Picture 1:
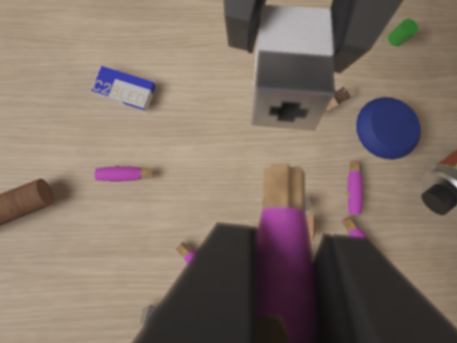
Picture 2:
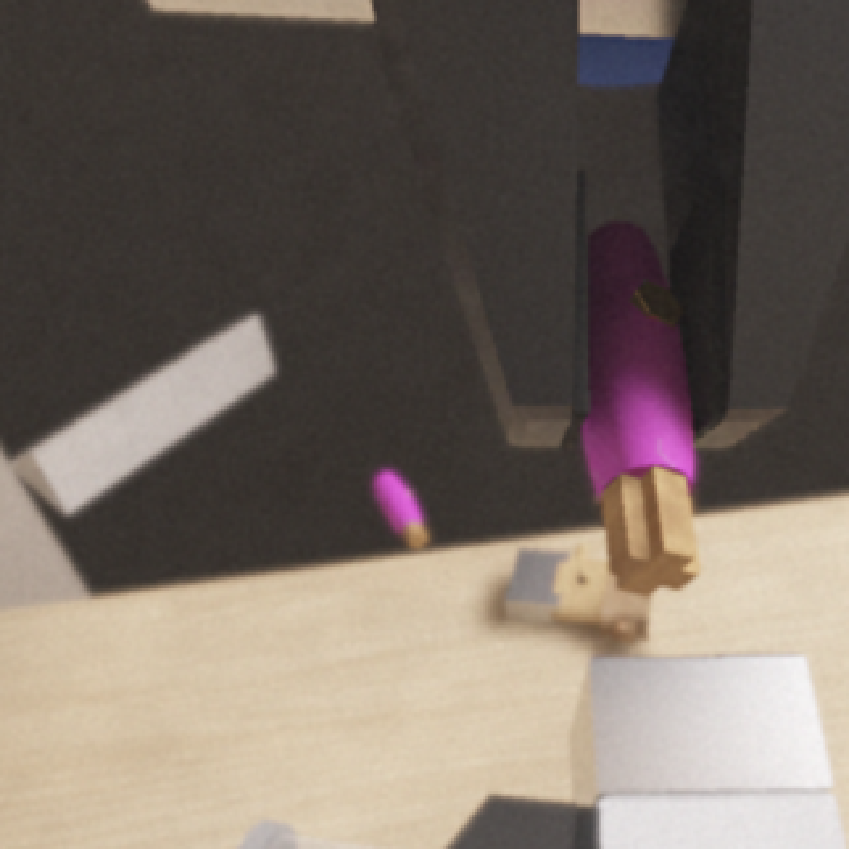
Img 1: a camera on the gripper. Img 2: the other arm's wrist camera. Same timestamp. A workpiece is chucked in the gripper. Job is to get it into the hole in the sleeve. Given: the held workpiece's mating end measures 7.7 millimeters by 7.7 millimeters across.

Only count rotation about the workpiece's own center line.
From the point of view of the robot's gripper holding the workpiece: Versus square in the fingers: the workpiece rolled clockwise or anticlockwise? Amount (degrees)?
Anticlockwise, 25°

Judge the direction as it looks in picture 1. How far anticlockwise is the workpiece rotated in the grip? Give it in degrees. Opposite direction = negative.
+25

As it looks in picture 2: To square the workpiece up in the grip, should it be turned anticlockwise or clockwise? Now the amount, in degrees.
Anticlockwise, 25°

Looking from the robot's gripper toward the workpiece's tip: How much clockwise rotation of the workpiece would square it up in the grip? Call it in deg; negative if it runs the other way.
+25
